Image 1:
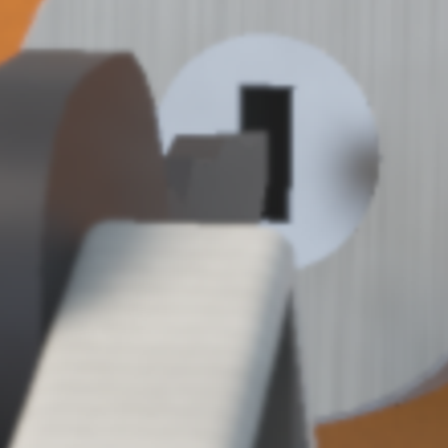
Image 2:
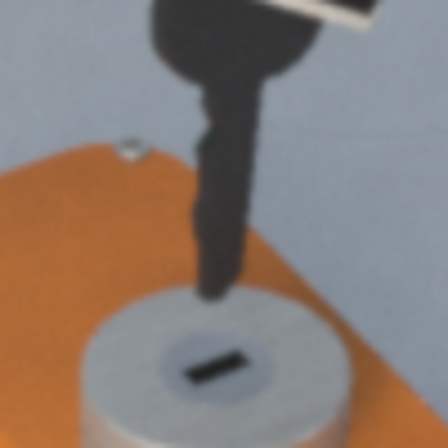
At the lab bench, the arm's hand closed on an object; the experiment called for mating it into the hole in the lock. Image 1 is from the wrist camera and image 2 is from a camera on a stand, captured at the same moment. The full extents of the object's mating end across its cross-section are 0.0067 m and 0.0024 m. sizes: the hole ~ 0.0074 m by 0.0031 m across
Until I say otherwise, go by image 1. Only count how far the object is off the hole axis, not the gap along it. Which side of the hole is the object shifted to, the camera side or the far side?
The camera side, 1.9 mm.
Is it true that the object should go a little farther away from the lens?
Yes
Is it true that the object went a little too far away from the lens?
No
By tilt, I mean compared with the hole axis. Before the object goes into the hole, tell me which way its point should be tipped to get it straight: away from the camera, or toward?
Toward
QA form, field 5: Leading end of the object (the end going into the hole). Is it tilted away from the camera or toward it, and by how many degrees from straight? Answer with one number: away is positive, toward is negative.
10°
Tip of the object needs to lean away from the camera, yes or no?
No
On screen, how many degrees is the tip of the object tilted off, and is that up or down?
11°, up
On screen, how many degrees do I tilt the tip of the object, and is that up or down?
11°, down
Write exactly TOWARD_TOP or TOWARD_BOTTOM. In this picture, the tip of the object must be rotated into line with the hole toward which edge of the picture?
TOWARD_BOTTOM
